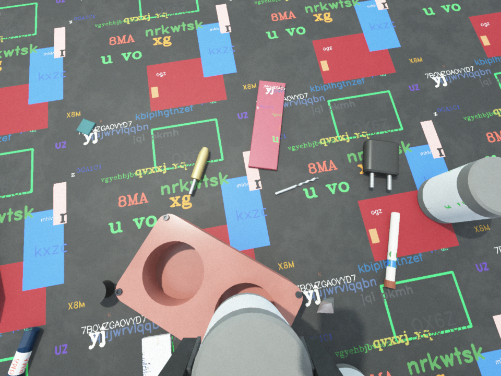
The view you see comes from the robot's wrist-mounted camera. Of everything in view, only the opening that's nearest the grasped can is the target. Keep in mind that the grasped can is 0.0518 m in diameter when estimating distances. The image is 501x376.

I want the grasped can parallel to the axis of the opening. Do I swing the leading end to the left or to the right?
right

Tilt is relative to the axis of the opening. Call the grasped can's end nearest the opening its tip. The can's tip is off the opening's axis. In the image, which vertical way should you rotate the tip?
Up

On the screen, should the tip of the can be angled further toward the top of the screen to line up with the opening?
Yes

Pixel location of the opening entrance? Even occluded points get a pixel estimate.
(245, 317)

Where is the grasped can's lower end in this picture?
(246, 333)

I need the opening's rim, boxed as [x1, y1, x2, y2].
[213, 283, 277, 353]

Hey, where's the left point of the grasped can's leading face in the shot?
(211, 333)

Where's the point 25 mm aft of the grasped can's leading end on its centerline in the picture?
(248, 345)

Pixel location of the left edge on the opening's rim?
(213, 317)

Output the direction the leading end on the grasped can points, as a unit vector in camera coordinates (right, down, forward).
[-0.05, 0.27, 0.96]

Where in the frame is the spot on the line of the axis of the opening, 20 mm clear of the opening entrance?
(245, 324)

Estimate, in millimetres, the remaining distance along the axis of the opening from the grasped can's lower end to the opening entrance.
Hard to tell from nearly end-on: roughly 37 to 61 mm. A side view would settle it.

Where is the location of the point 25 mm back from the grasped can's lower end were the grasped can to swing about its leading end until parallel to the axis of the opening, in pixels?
(245, 347)

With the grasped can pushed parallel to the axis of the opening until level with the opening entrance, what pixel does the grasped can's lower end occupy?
(247, 316)
